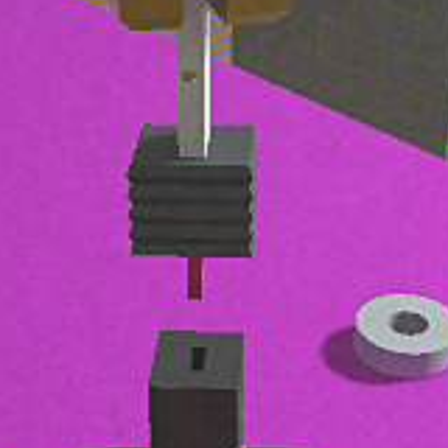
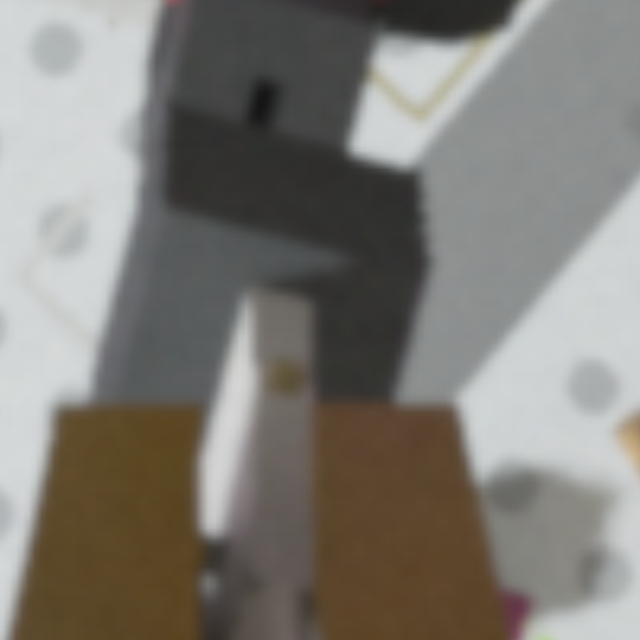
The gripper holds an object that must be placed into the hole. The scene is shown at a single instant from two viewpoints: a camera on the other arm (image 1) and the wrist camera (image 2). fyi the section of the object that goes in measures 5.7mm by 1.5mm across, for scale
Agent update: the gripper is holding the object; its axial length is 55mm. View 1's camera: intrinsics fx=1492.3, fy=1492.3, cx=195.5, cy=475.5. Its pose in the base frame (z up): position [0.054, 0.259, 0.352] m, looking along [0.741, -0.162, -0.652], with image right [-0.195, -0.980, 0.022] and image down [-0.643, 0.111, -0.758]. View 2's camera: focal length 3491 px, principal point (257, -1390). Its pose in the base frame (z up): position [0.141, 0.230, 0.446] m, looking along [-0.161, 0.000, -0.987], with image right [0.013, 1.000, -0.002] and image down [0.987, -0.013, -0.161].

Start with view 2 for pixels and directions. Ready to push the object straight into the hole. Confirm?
Yes. It's lined up and straight, so guide it straight in.
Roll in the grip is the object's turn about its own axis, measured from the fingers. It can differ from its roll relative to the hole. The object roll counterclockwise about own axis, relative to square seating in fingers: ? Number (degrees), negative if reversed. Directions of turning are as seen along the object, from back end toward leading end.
-15
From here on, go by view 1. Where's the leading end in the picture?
(196, 289)
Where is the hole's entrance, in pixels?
(197, 358)
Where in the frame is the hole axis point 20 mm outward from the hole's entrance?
(195, 194)
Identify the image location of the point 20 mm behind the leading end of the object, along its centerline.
(194, 116)
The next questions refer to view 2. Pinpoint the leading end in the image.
(256, 209)
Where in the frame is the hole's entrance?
(256, 133)
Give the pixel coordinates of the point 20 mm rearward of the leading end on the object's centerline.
(257, 413)
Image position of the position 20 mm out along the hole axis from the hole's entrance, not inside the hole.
(256, 317)
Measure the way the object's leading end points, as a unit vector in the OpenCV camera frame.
[0.00, 0.00, 1.00]
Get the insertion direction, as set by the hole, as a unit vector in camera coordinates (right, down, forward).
[0.00, 0.00, 1.00]
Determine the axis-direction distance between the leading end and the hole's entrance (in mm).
8.8
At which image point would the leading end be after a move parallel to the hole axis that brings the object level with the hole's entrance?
(256, 134)
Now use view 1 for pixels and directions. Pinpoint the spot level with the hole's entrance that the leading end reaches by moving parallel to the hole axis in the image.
(197, 358)
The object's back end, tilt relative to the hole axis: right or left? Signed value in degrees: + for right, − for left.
0
